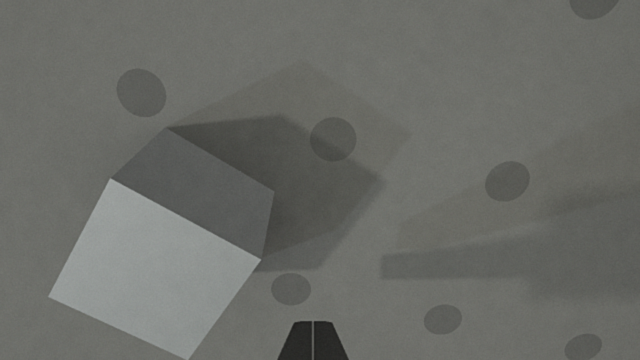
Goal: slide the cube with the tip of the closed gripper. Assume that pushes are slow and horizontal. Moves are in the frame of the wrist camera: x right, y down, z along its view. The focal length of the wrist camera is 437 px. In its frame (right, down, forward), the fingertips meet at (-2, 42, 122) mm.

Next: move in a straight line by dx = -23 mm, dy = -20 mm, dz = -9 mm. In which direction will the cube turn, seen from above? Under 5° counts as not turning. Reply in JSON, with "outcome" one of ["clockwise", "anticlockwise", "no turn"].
{"outcome": "anticlockwise"}
